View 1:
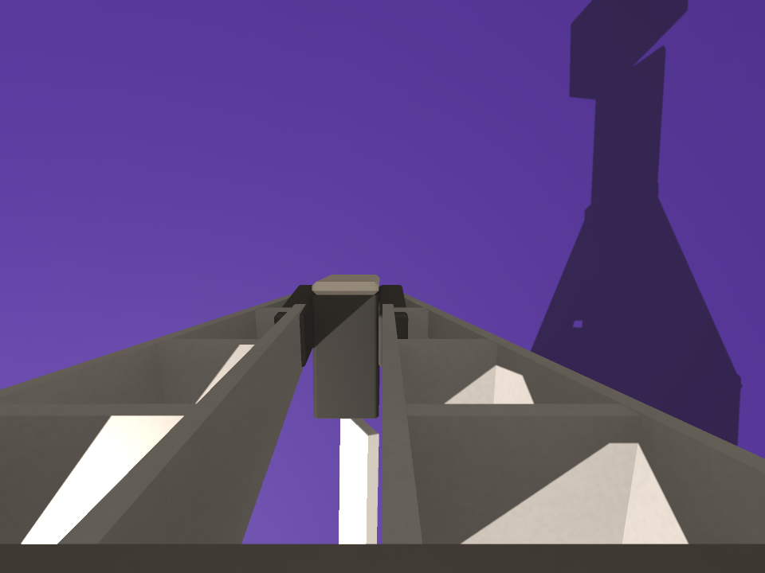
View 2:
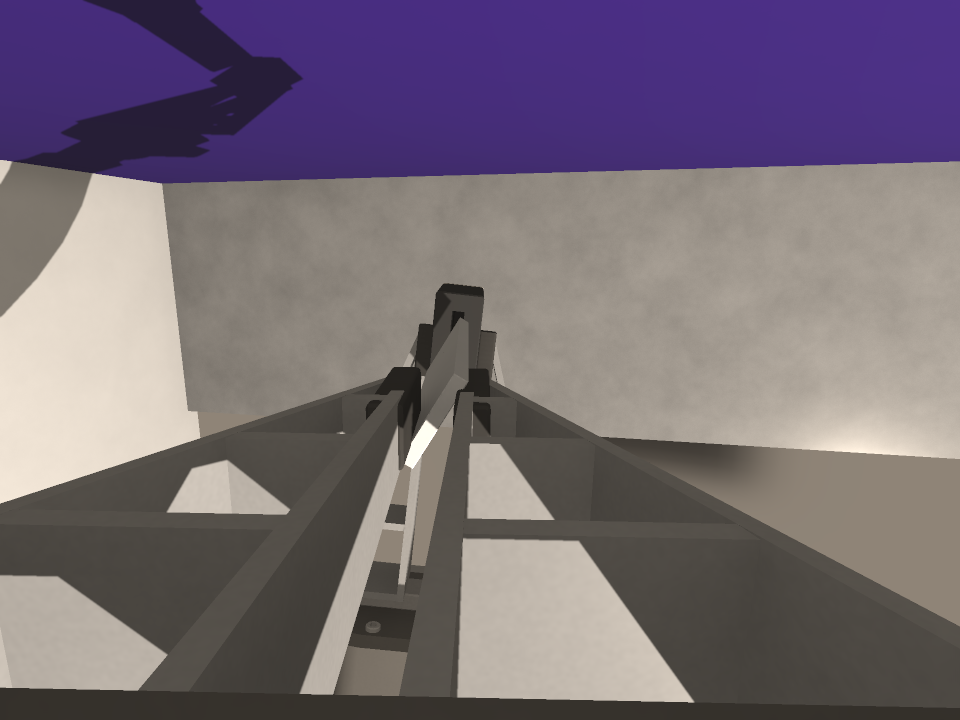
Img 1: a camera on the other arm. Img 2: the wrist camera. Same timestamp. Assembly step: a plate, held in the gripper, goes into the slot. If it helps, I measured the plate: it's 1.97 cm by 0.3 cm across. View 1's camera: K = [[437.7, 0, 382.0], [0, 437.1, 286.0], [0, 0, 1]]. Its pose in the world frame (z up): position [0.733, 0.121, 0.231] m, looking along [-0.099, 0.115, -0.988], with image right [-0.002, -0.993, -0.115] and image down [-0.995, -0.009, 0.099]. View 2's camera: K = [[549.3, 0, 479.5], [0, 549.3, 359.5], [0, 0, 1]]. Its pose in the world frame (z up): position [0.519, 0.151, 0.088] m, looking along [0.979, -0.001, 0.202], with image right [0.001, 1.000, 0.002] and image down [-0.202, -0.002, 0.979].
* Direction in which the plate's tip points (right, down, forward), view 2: [-0.02, -0.22, 0.98]
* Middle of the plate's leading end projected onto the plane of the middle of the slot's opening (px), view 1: (358, 396)
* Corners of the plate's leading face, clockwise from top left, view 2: (460, 317), (468, 322), (435, 375), (426, 370)
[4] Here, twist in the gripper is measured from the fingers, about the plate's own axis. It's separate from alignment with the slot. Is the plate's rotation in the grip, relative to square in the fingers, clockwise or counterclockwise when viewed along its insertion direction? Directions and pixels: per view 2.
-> Clockwise
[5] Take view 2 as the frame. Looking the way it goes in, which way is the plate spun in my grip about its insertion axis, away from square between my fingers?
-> Clockwise
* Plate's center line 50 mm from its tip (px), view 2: (438, 392)
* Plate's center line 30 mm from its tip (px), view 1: (356, 525)
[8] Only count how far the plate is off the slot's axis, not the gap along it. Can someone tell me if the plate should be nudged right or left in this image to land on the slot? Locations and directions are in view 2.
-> It should be nudged right.
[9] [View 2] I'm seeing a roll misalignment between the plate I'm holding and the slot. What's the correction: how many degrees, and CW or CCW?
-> 25° CCW
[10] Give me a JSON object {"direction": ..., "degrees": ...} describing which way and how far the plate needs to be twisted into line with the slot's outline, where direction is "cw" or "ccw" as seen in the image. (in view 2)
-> {"direction": "ccw", "degrees": 25}
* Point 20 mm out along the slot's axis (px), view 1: (351, 468)
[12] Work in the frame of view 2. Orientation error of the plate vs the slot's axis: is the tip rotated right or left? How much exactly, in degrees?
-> Left, 1 degree
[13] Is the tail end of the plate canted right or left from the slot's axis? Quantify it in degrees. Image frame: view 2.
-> Right, 1 degree
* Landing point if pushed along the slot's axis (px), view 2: (448, 342)
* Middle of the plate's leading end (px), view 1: (358, 420)
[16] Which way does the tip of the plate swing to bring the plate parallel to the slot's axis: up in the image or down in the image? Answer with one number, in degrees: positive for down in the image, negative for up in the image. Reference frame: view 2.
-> 0
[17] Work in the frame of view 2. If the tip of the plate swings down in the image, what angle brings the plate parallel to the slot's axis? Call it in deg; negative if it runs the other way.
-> 0
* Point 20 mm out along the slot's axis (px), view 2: (451, 356)
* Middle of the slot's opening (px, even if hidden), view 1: (350, 396)
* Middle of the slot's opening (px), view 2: (455, 343)
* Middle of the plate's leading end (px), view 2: (447, 346)
